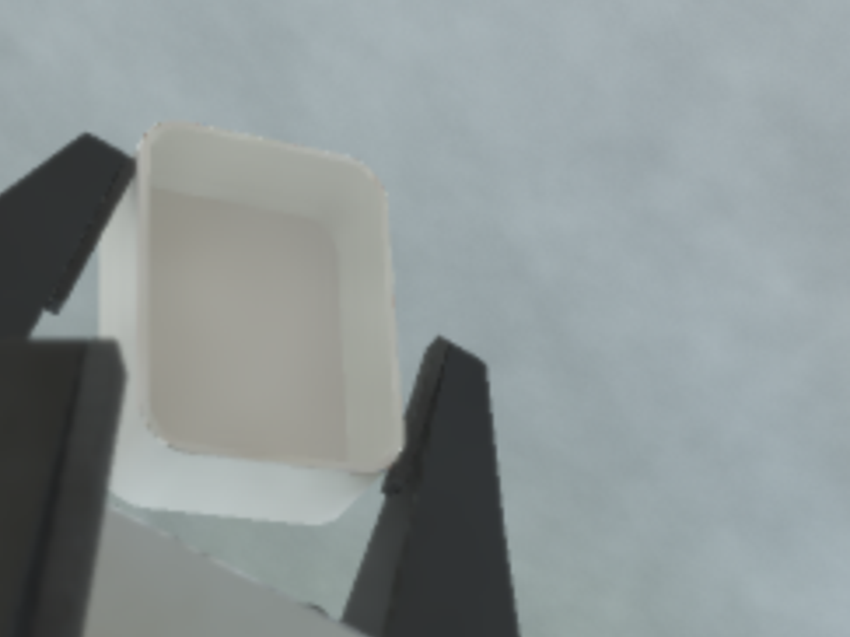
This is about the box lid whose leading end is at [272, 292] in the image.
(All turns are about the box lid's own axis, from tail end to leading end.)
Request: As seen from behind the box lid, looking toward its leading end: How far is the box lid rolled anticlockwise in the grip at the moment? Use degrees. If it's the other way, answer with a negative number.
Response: -23
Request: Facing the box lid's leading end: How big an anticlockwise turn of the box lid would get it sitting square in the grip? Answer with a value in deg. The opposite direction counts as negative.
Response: -23
